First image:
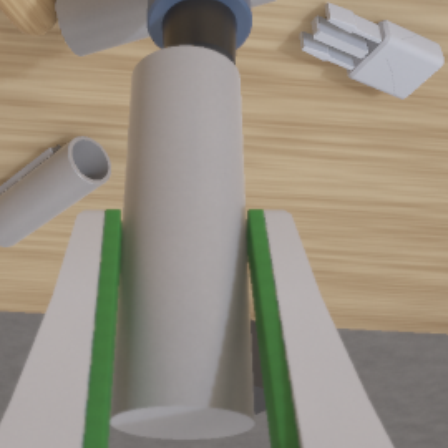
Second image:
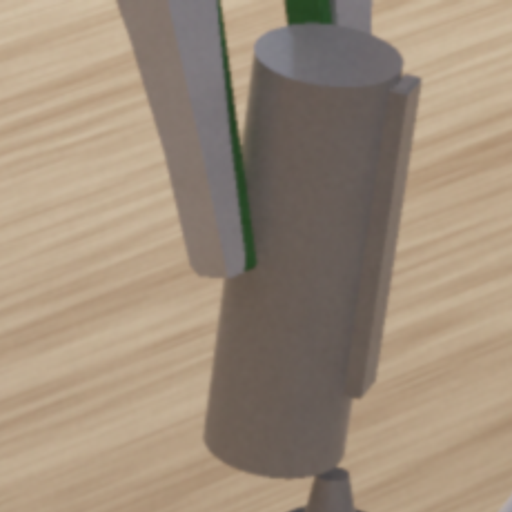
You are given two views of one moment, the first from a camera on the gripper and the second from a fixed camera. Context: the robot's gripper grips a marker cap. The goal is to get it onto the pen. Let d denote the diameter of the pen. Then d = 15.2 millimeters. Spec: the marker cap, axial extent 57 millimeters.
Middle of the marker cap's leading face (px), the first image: (185,80)
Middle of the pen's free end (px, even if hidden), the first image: (200,98)
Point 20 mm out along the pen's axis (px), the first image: (201,186)
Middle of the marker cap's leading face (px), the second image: (273,444)
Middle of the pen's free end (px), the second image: (332,473)
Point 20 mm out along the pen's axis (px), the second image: (340,337)
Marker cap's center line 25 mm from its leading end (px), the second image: (296,279)
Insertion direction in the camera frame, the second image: [0.02, 0.89, 0.45]
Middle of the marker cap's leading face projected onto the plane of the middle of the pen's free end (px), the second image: (272,462)
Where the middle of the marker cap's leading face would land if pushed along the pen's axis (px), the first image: (185,68)

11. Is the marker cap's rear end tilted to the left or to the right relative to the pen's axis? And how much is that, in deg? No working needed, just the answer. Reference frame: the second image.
4.4° right

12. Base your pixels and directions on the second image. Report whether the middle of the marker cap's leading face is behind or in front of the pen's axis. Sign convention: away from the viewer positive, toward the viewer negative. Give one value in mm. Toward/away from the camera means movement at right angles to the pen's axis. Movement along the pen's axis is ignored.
2.4

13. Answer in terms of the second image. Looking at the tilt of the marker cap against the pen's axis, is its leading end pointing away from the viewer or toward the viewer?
Away

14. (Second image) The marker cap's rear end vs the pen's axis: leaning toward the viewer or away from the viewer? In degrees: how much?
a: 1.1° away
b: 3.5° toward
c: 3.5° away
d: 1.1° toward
b
